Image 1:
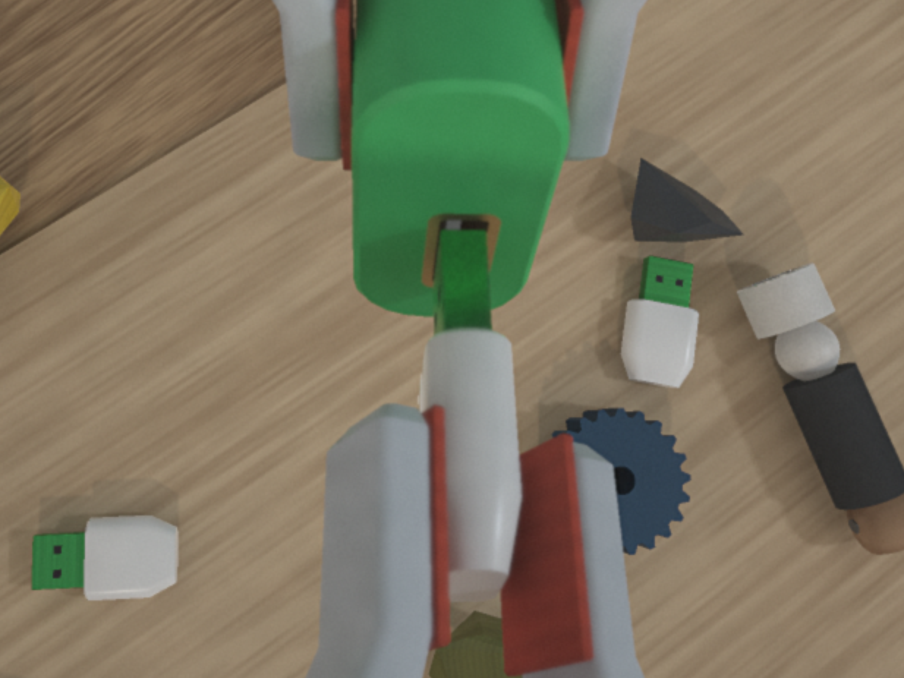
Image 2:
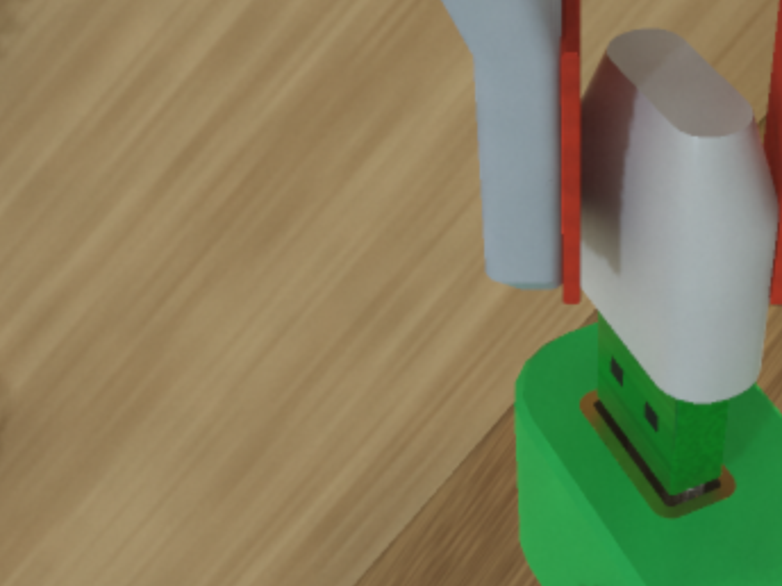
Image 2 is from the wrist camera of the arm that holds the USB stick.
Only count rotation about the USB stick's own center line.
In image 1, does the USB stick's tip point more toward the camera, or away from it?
Away

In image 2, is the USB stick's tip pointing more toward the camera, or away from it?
Away

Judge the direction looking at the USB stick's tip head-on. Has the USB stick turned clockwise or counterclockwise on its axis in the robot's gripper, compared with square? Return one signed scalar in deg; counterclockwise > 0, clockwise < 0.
-27
